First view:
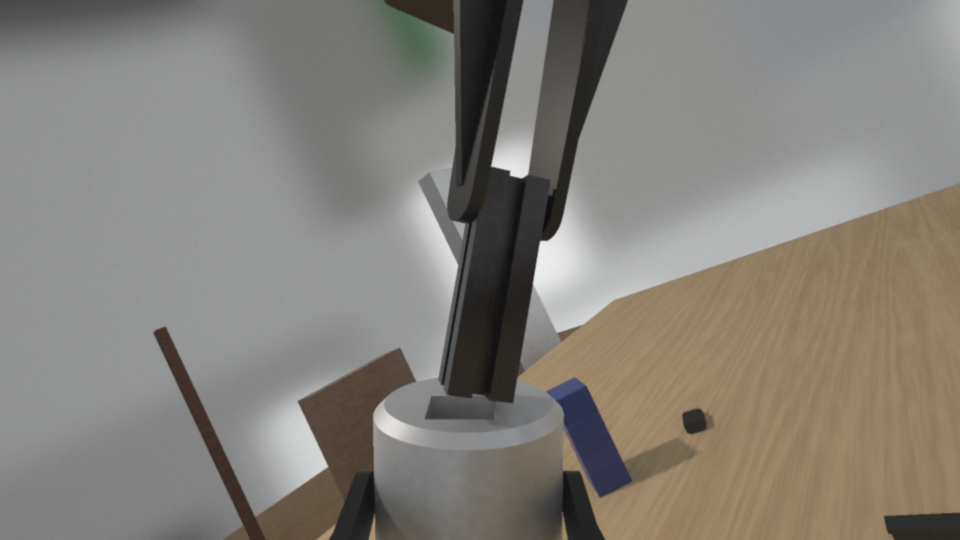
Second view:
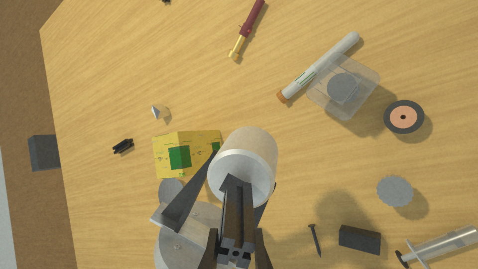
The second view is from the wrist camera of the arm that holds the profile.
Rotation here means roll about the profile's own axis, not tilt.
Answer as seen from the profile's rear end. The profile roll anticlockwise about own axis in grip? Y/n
no
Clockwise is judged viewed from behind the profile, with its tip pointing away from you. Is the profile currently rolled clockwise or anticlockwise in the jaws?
clockwise
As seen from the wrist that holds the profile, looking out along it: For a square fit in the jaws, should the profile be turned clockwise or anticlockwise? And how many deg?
anticlockwise, 15°
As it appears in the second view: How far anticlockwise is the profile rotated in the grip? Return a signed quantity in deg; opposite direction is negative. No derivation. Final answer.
-15
